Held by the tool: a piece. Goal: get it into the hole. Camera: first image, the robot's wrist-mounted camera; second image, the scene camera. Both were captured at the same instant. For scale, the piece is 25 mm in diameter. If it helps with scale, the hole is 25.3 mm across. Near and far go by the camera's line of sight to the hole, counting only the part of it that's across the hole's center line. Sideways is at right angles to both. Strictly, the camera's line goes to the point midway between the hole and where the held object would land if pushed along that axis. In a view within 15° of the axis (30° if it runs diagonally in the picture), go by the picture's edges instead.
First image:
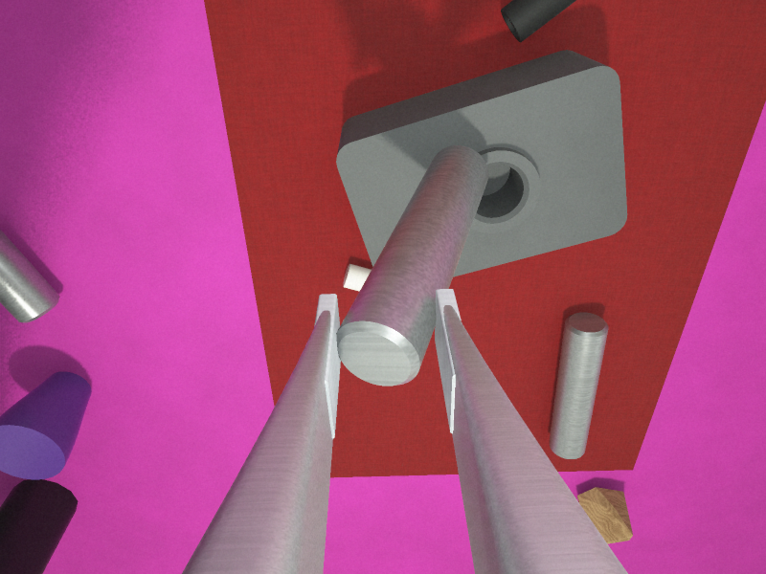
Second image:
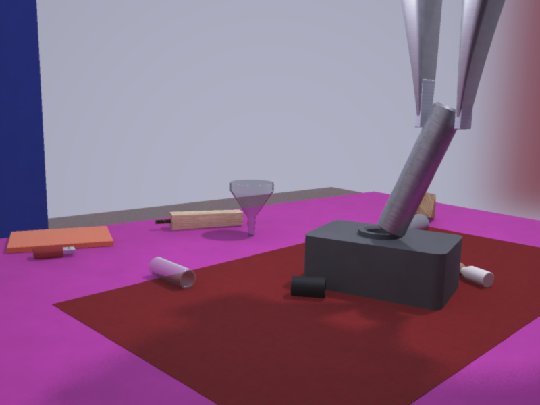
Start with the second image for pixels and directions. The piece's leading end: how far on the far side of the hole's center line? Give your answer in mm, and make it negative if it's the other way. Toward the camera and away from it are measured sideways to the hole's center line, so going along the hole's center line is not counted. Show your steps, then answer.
The second image: tip at [390, 230], hole at [380, 229]
The first image: tip at [459, 170], hole at [496, 193]
Let g be the gap along the axis, d the offset away from the second image's camera, and s the offset to the right in the second image
s ≈ 8.1 mm
In the second image it looks -0.4 mm out along the axis: 0.98 g + 0.22 d = -0.4
In the first image it looks -16.1 mm out along the axis: 0.43 g + 0.9 d + 0.03 s = -16.1
Solving: g = 4.1 mm, d = -20.1 mm
Answer: -20.1

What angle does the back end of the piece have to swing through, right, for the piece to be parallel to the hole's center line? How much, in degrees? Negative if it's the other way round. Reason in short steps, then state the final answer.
Tip at [390, 230]
50 mm back along its center line: [415, 177]
If it were straight, that would be at [393, 171]
The difference has a component of 22.5 px right
At about 1.25 px/mm, that's 22.5 / 1.25 = 18.0 mm
Its back end leans asin(18.0 / 50) = 21° that way, so its tip points left
Answer: -21

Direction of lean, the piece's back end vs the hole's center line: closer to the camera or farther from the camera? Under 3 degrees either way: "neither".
closer
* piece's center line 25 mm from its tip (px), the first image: [446, 200]
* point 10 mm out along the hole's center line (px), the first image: [501, 202]
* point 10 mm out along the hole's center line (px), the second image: [381, 218]
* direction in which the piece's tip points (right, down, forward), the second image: [-0.36, 0.89, 0.30]
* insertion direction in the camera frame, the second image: [-0.02, 0.98, 0.18]
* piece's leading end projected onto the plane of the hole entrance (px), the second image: [389, 235]
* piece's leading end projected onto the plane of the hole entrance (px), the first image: [458, 167]
